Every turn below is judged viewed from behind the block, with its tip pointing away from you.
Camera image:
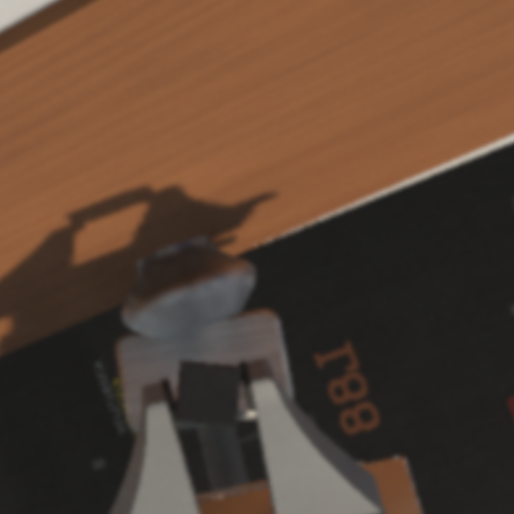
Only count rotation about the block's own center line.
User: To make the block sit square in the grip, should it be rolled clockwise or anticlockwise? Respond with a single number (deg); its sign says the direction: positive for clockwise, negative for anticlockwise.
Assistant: 18.7

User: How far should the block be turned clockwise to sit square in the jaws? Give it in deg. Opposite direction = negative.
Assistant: 18.7
